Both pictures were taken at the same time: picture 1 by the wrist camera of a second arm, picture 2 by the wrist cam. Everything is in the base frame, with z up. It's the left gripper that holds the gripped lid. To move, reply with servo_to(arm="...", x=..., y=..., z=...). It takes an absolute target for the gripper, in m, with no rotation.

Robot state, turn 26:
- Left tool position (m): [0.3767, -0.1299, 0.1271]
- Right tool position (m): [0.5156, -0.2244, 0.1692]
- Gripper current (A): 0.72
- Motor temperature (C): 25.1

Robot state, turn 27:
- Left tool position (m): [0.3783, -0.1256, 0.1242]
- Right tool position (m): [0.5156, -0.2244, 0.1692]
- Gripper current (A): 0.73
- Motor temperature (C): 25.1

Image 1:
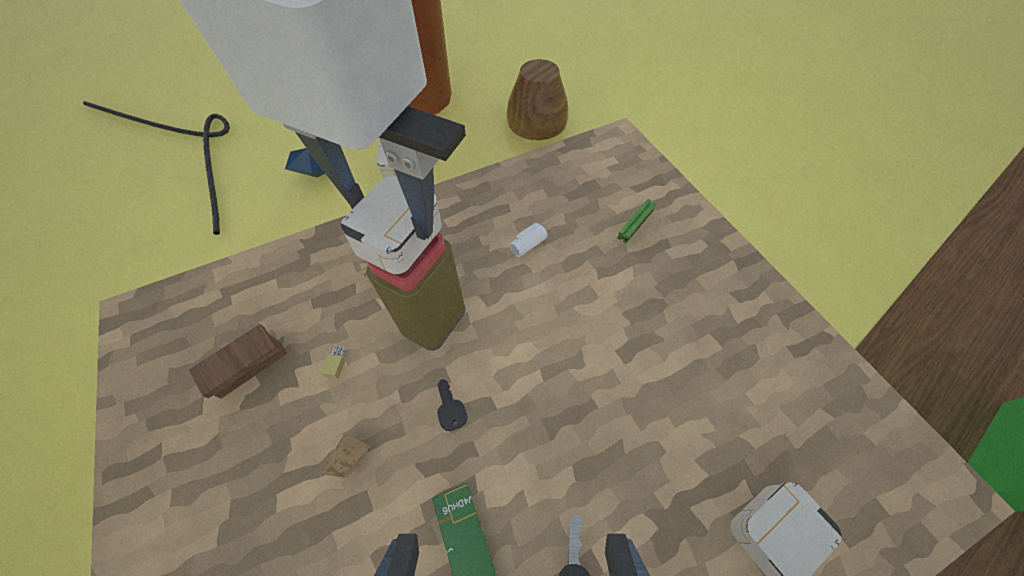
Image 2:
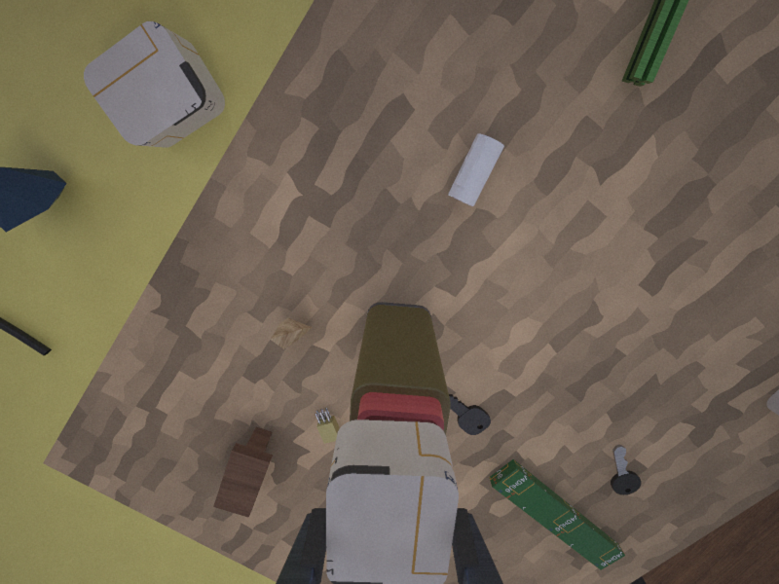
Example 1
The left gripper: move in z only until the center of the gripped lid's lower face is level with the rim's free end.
servo_to(arm="left", x=0.3783, y=-0.1256, z=0.1145)
